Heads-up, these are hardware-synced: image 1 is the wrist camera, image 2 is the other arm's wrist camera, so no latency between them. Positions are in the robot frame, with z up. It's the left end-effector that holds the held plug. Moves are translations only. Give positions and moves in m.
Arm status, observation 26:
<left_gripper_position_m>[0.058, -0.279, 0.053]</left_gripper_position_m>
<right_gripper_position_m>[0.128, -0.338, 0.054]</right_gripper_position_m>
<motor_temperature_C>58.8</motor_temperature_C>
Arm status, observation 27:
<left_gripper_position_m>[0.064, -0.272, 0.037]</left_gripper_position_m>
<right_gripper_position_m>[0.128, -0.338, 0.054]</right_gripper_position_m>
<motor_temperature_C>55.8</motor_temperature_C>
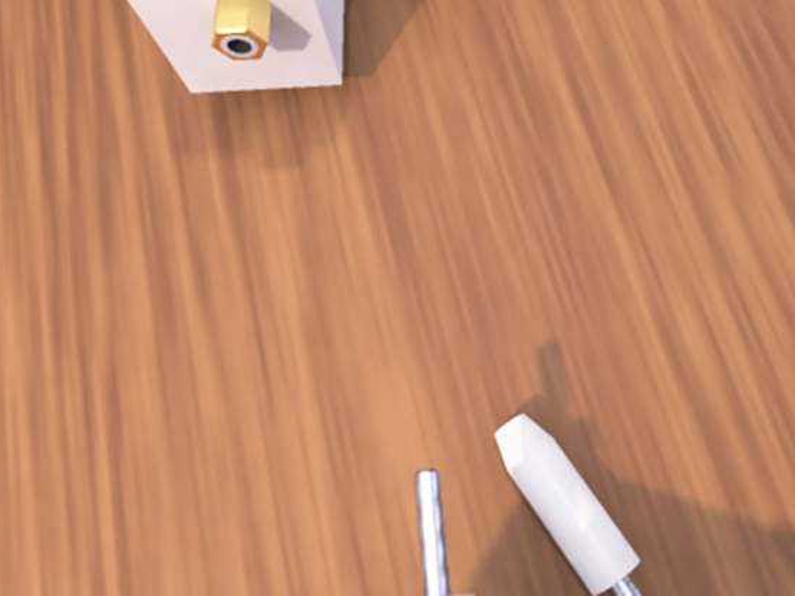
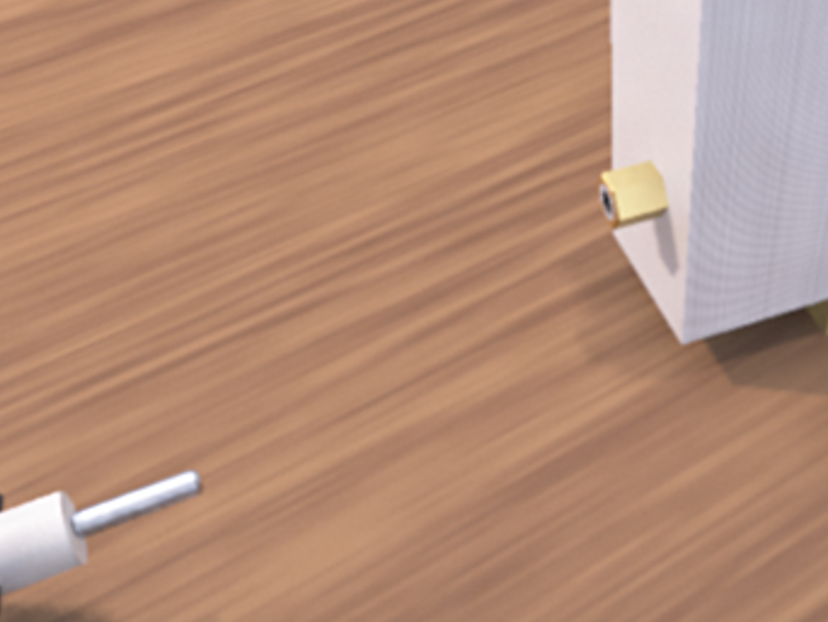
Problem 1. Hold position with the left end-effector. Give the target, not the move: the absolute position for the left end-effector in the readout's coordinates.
[0.064, -0.272, 0.037]
